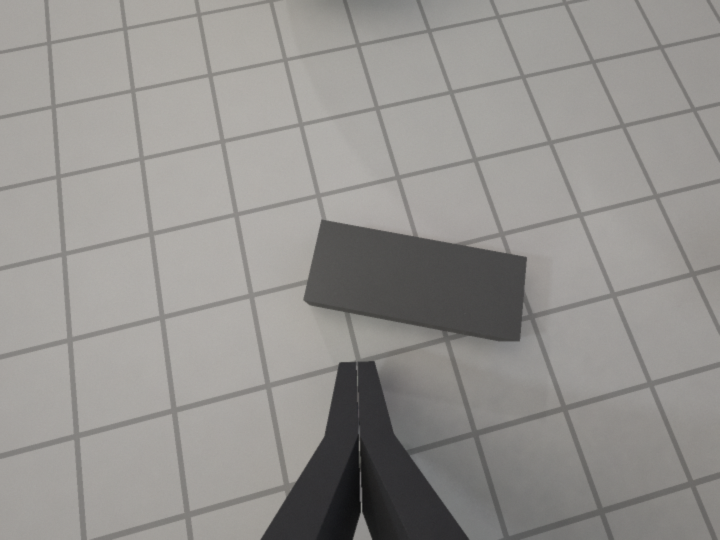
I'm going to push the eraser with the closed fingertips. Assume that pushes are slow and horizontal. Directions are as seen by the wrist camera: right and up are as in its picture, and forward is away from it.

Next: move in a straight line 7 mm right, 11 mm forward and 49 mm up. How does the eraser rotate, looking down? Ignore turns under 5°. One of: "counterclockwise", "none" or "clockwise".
clockwise
